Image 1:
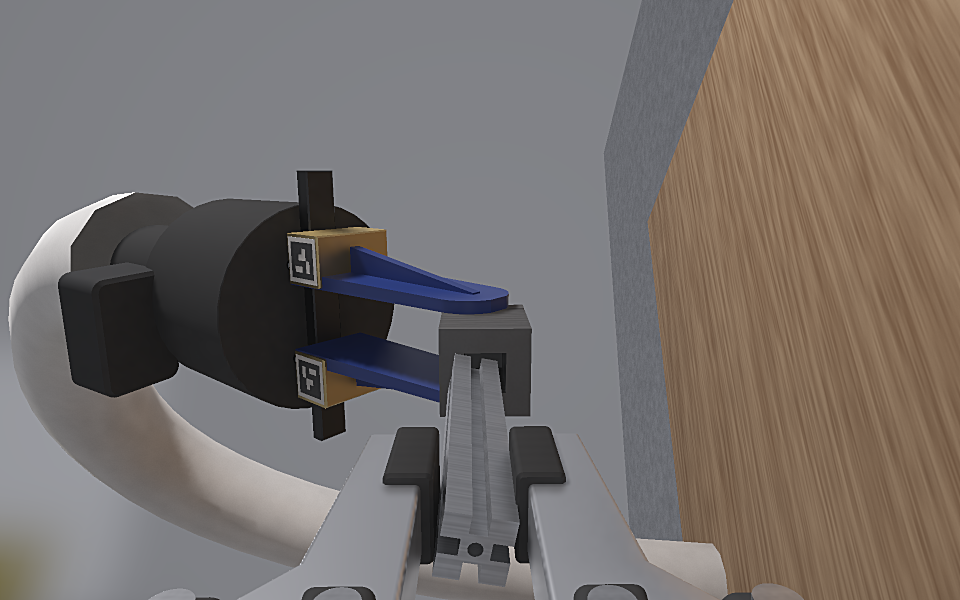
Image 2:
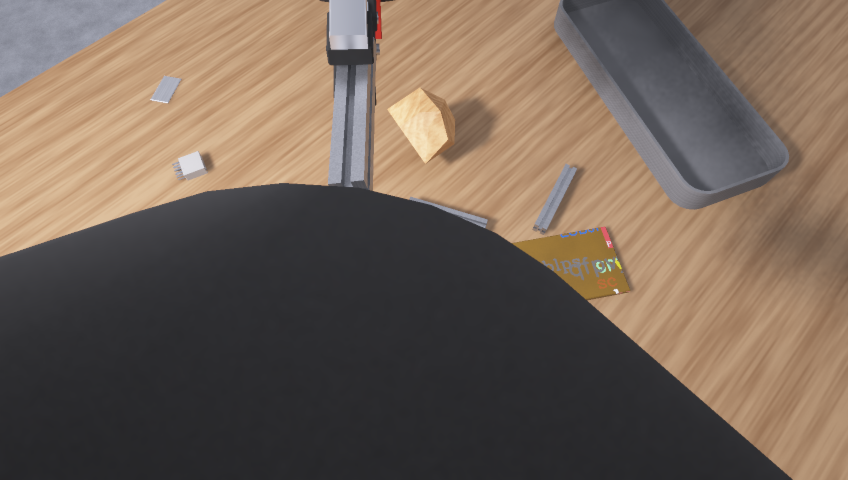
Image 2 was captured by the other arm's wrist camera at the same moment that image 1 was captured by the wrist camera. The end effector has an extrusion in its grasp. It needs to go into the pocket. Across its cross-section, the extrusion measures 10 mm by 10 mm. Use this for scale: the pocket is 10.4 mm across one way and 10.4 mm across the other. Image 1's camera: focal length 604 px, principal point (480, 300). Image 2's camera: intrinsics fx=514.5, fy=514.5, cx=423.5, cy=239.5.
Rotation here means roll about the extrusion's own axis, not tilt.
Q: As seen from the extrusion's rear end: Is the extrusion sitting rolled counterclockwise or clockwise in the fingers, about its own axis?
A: clockwise
